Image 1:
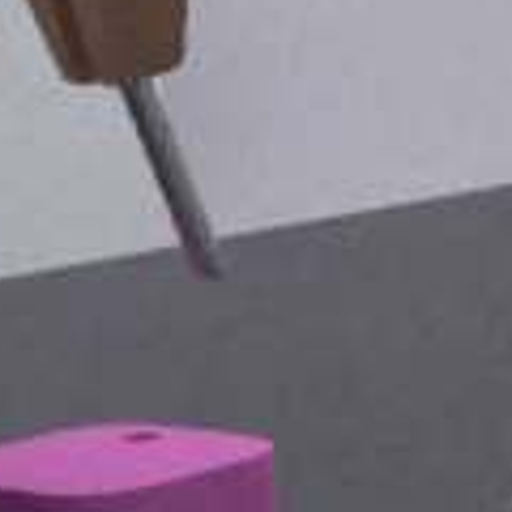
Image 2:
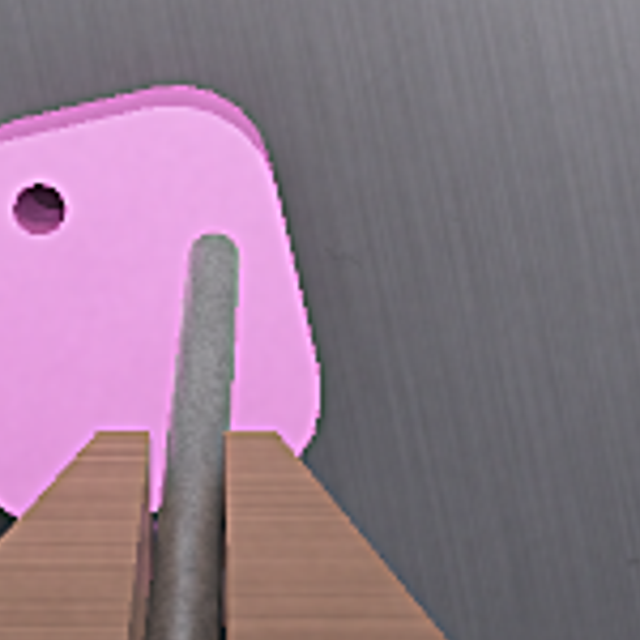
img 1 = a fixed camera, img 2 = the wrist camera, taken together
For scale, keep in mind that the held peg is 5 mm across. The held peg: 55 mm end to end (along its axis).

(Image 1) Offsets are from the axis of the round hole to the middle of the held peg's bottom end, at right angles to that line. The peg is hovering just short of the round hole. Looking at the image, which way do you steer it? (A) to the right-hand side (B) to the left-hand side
B
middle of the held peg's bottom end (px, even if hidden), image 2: [215, 244]
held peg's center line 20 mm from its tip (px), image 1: [165, 158]
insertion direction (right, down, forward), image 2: [0.00, -0.09, 1.00]
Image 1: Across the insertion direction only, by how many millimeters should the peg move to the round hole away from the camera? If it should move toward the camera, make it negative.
+15.4 mm
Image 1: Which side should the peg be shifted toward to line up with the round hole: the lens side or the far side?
the far side
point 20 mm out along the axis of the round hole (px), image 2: [16, 250]
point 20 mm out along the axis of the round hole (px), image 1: [134, 308]
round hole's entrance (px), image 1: [141, 437]
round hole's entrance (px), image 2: [39, 209]
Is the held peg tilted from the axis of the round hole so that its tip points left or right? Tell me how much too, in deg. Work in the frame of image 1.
18 deg right
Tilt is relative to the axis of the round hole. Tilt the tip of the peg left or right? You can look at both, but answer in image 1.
Left
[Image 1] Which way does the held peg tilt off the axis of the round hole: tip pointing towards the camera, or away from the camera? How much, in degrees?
9 deg away
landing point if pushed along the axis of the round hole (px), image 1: [223, 452]
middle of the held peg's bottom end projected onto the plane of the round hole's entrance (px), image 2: [215, 193]
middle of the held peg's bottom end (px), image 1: [214, 280]
